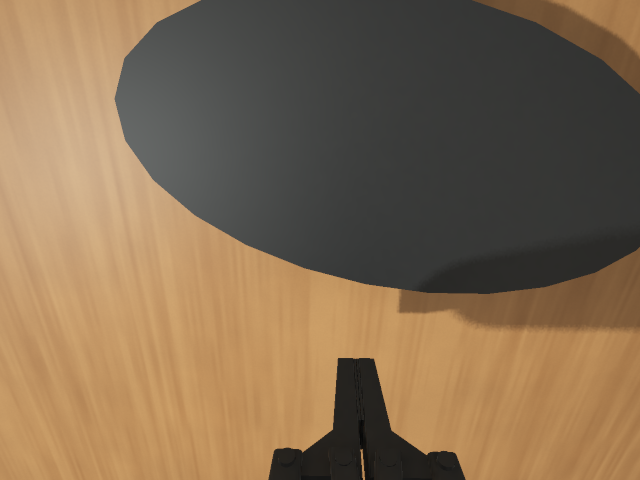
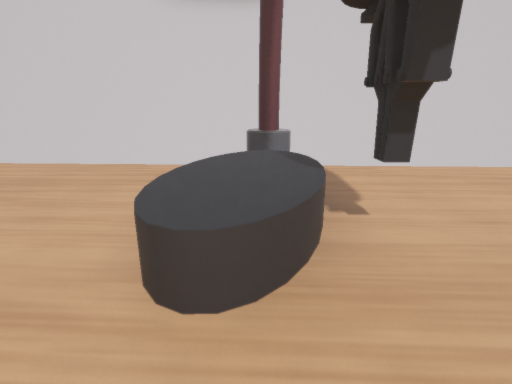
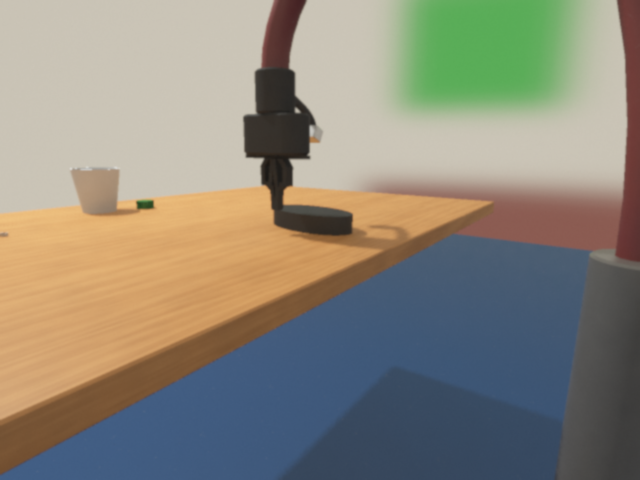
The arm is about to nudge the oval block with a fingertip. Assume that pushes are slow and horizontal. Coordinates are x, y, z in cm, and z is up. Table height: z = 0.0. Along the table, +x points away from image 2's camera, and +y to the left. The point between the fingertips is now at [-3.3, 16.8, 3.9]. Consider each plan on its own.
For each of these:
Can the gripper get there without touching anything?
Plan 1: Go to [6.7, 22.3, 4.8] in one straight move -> Yes
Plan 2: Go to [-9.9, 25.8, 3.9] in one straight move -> Yes
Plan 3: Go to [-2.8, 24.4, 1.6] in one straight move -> No
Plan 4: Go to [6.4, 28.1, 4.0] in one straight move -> Yes
